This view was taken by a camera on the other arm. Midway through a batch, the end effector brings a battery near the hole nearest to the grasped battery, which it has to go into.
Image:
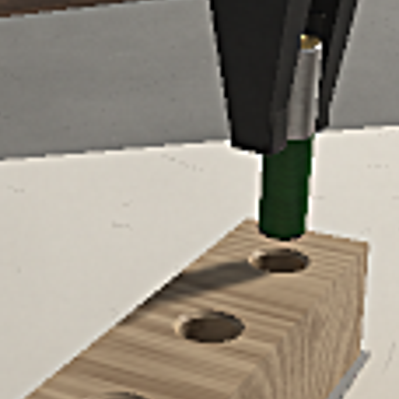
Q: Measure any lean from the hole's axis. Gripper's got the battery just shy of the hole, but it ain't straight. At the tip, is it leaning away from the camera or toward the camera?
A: Away
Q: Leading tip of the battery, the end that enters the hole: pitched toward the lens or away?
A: Away
